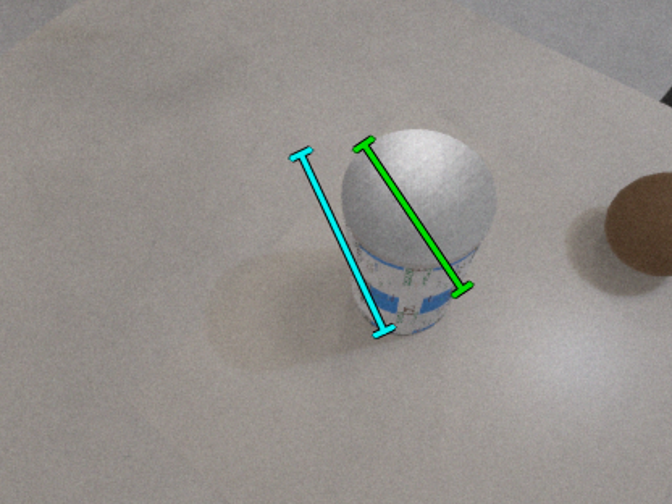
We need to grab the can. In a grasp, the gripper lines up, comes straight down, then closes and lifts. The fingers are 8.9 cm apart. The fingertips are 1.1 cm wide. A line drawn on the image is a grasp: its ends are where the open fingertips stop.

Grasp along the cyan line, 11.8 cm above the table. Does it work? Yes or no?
No
